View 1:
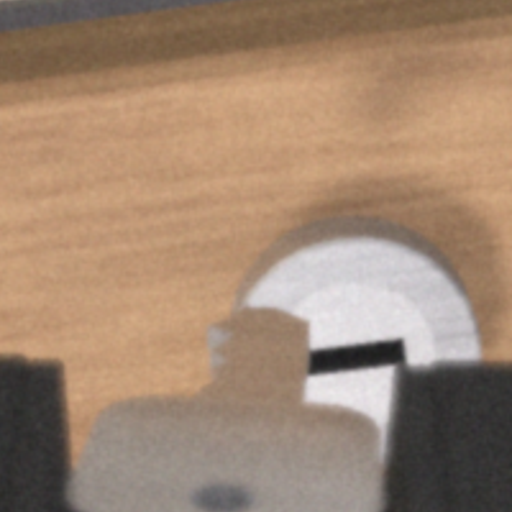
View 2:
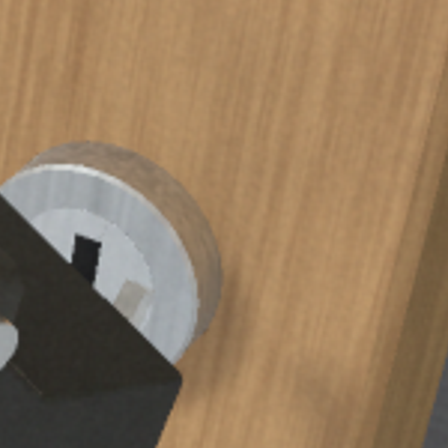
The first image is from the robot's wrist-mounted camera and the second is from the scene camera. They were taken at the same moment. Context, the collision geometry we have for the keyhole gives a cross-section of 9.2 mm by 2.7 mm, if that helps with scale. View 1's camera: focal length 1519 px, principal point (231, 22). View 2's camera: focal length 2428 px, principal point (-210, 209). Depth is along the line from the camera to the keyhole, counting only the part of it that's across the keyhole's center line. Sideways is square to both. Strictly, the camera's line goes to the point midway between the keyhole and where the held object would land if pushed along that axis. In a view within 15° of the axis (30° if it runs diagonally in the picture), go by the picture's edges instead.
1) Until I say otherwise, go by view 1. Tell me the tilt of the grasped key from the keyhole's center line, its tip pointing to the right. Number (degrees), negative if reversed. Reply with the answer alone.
4

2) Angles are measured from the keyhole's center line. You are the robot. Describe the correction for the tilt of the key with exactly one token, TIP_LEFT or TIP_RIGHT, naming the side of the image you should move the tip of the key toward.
TIP_LEFT

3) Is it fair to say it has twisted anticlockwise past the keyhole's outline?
No

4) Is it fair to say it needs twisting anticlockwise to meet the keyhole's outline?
Yes

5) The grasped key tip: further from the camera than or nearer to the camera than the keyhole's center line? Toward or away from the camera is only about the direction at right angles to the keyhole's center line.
nearer

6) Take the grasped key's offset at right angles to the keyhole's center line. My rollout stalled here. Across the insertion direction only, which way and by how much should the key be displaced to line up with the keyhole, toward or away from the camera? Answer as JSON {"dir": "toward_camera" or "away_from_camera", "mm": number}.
{"dir": "away_from_camera", "mm": 9.5}

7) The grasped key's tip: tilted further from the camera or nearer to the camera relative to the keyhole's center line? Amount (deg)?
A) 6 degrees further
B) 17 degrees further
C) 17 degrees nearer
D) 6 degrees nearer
A

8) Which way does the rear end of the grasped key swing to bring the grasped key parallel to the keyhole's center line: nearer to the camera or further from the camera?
further
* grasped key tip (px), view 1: (260, 318)
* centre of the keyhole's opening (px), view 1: (355, 357)
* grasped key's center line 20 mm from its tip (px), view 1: (242, 415)
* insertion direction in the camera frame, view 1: [0.01, -0.24, 0.97]
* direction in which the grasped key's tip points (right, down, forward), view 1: [0.08, -0.15, 0.99]
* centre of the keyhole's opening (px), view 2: (81, 279)
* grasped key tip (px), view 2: (140, 297)
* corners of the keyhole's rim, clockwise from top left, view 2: (75, 232), (101, 242), (87, 325), (62, 315)
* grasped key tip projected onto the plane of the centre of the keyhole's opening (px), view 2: (190, 247)
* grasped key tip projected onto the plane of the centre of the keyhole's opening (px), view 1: (258, 269)

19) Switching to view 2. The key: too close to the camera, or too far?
Too close

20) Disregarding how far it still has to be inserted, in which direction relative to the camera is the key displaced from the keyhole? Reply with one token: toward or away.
toward
